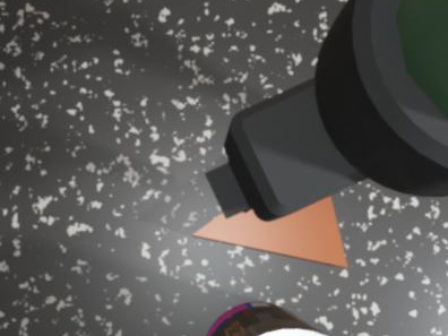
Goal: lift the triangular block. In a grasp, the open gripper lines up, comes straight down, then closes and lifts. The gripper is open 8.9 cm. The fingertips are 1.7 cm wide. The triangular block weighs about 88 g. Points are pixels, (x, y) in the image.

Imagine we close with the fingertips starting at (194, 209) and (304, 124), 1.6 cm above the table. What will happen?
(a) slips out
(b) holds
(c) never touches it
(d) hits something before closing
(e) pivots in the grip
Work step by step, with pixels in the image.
Way in: clear.
Between the pads: nothing. They close 0.4 cm to the side of it.
Answer: c
